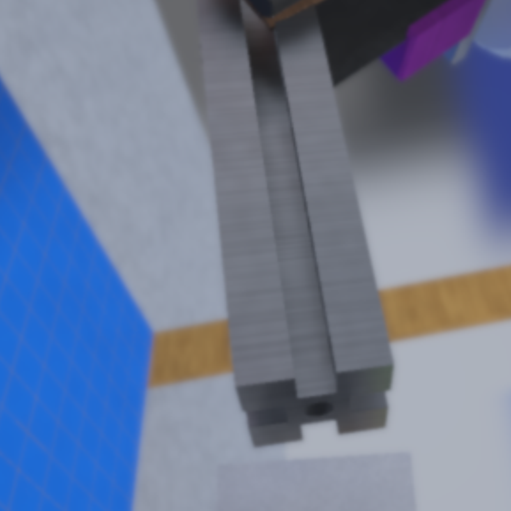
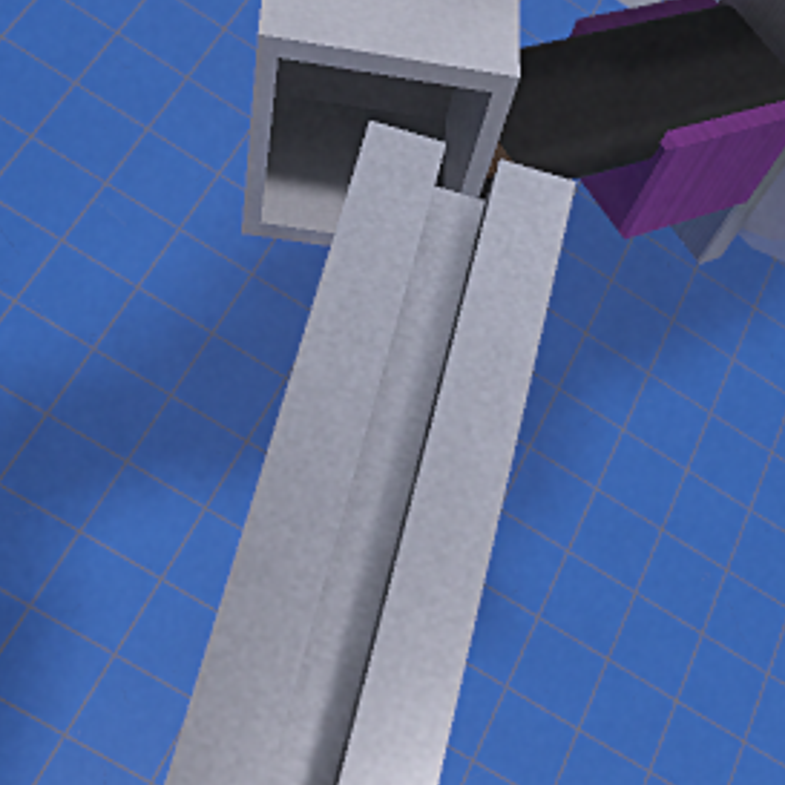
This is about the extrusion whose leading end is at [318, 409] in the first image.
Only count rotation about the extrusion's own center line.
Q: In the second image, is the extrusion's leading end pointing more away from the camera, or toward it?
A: away
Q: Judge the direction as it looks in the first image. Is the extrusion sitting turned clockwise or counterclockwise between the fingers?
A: counterclockwise
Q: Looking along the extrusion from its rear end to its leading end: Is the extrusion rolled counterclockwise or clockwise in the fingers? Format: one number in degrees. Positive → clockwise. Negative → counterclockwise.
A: 6
